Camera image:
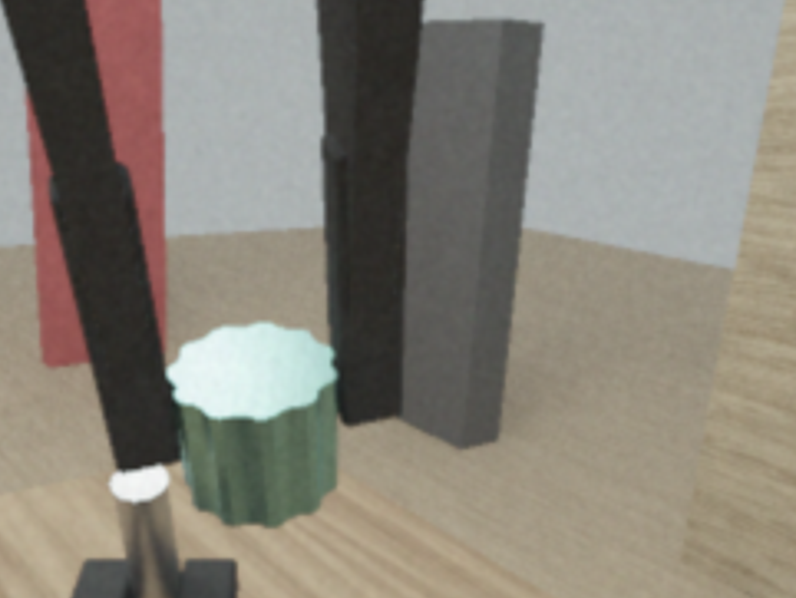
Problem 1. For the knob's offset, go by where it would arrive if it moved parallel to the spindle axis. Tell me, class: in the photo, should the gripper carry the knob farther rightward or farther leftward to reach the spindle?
It should carry it farther leftward.
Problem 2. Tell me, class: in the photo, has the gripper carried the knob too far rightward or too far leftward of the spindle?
It has carried it too far rightward.
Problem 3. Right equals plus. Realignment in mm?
-18 mm
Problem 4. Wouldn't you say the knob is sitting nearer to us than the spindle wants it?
Yes
